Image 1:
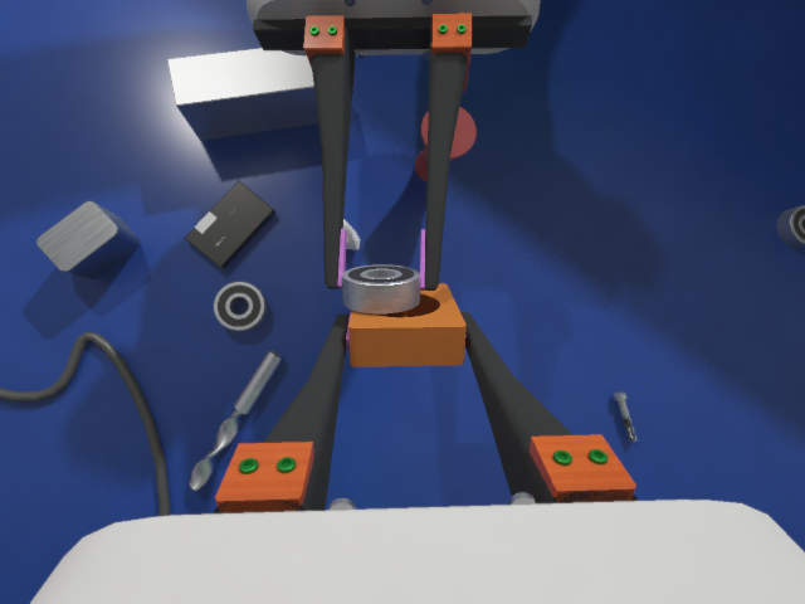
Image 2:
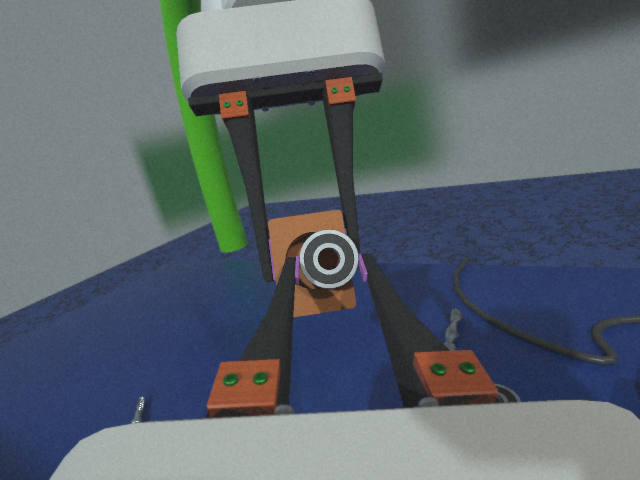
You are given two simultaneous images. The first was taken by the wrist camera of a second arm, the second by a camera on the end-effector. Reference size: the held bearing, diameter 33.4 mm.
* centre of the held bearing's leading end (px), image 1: x=381, y=300
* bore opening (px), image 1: x=400, y=303
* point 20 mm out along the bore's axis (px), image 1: x=400, y=258
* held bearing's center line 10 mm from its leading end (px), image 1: x=381, y=278
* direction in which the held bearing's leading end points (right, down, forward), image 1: [0.00, 0.95, 0.31]
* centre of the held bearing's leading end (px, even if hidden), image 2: x=328, y=260
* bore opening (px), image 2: x=314, y=260
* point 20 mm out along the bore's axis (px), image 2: x=314, y=257
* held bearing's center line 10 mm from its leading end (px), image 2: x=328, y=258
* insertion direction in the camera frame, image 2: [-0.02, 0.12, 0.99]
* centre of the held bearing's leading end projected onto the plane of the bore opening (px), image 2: x=328, y=260
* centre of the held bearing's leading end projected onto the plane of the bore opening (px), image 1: x=381, y=303

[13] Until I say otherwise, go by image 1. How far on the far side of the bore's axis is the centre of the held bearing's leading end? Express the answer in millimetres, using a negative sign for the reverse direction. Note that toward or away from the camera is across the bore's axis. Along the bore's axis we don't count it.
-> 1.0

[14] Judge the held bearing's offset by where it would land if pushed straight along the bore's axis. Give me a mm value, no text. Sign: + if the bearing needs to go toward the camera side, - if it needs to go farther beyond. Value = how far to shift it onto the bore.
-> 1.0

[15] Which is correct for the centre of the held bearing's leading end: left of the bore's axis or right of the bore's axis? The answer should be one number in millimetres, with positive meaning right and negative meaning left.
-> -8.3
